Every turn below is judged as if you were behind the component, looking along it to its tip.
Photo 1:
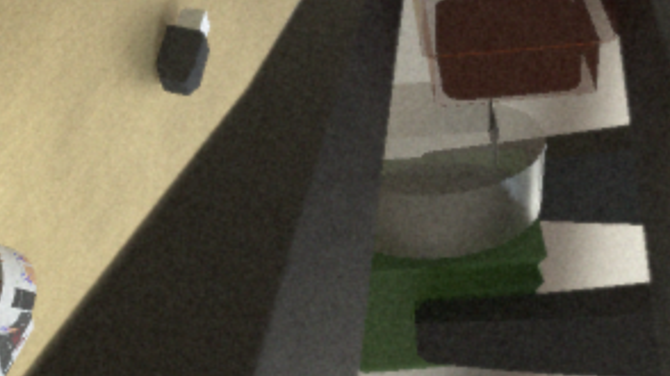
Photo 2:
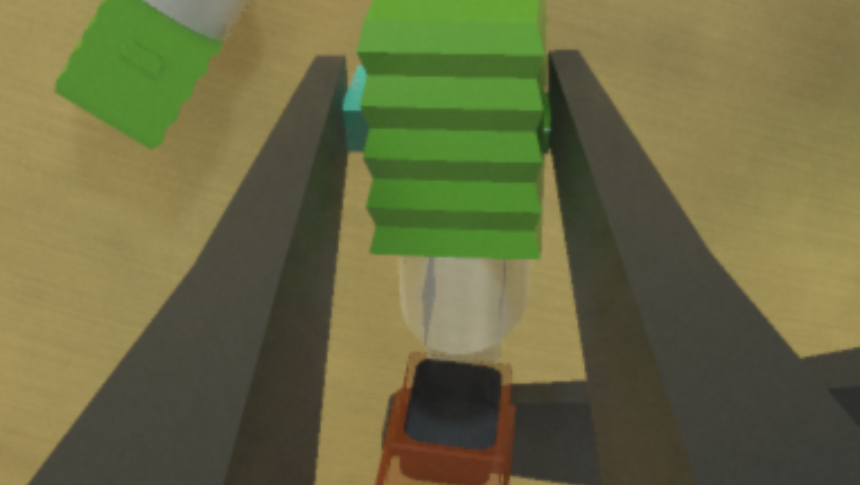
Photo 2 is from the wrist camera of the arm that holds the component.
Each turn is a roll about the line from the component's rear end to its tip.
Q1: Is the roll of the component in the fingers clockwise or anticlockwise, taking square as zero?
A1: clockwise
